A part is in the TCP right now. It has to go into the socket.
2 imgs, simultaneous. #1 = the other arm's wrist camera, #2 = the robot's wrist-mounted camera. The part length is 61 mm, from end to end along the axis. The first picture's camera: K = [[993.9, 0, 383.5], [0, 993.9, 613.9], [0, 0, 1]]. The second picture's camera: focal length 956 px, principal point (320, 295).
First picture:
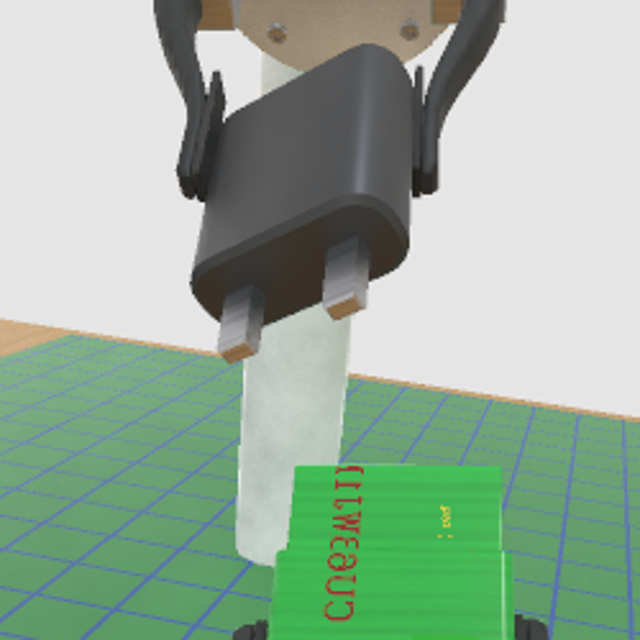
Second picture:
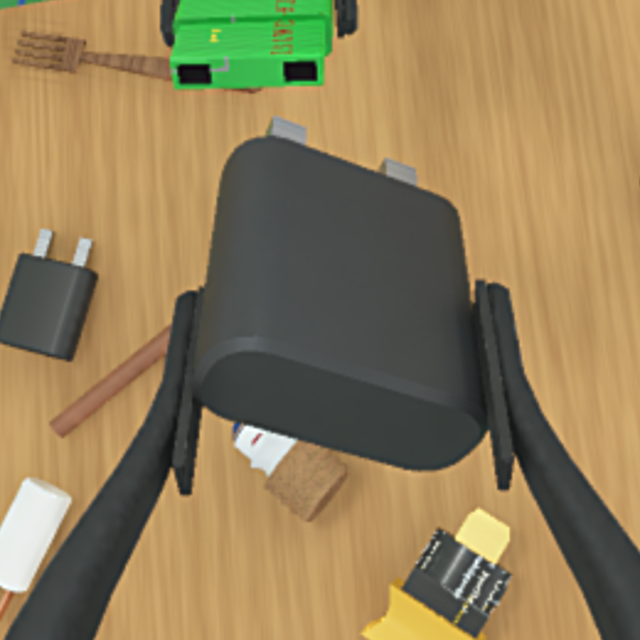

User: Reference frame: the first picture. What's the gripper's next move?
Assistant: Tilt the part's tail end 4 degrees toward the camera, pivoting on its tip. Roll it 27 degrees counterclockwise, as seen from its tail end. Move the part 19.6 mm right and 2.8 mm toward the camera. Then guide it straight in.
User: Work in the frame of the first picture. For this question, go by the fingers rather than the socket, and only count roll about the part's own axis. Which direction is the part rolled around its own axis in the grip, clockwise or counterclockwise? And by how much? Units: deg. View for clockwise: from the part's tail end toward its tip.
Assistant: Clockwise, 27 degrees
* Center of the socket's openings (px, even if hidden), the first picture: (398, 477)
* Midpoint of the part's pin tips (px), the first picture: (289, 331)
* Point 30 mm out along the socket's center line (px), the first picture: (404, 330)
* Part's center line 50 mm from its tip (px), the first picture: (311, 150)
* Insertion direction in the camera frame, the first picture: [-0.04, 0.89, -0.45]
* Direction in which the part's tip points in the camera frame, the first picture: [-0.04, 0.86, -0.51]
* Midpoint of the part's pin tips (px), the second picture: (341, 149)
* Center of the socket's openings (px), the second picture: (247, 72)
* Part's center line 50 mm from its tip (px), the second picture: (342, 353)
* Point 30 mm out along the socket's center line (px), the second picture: (233, 151)
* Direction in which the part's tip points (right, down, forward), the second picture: [0.01, -0.70, 0.71]
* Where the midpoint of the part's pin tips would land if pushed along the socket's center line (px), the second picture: (342, 70)
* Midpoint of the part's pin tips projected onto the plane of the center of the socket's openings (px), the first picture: (272, 477)
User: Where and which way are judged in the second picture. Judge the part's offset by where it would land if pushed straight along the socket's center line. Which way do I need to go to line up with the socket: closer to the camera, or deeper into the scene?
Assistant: Deeper into the scene.
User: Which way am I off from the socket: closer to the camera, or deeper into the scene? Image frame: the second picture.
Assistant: Closer to the camera.
